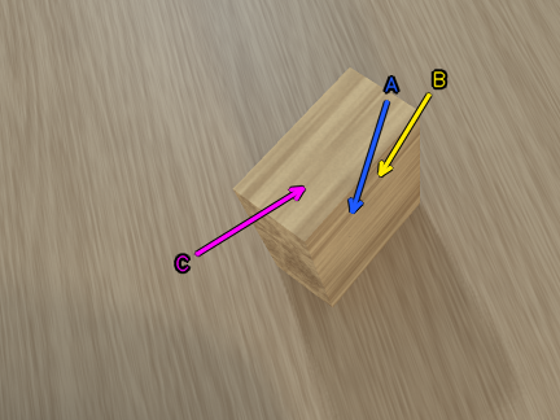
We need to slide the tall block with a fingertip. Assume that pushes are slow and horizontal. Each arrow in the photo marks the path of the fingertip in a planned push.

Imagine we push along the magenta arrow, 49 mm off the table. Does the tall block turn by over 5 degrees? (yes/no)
no
